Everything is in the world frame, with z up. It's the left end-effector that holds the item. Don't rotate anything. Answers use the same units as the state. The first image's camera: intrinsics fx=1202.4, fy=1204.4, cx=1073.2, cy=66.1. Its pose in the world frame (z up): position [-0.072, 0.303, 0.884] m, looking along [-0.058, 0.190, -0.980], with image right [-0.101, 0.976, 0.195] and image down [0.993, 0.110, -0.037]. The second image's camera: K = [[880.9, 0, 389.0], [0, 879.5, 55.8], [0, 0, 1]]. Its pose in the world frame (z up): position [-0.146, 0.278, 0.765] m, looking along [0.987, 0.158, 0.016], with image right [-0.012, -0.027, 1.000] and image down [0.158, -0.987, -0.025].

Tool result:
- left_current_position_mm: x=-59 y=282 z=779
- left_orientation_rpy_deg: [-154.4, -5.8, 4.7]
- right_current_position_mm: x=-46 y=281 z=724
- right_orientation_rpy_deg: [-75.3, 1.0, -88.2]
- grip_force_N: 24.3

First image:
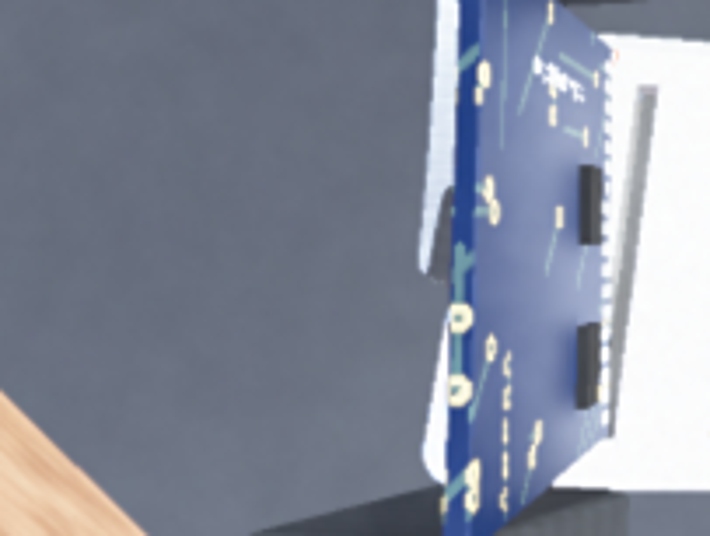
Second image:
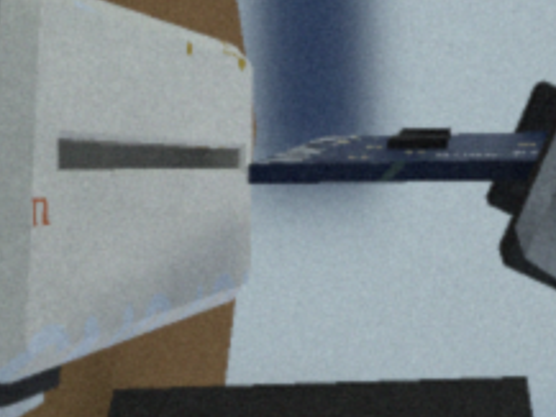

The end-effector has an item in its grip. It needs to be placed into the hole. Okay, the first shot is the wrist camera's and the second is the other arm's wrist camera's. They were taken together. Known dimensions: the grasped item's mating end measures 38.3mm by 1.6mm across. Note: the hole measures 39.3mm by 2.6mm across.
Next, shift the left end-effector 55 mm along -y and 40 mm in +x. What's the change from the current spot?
x=40 y=-55 z=0
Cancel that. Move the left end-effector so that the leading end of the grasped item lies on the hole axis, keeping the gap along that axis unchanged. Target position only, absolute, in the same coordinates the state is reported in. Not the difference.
x=-59 y=282 z=779
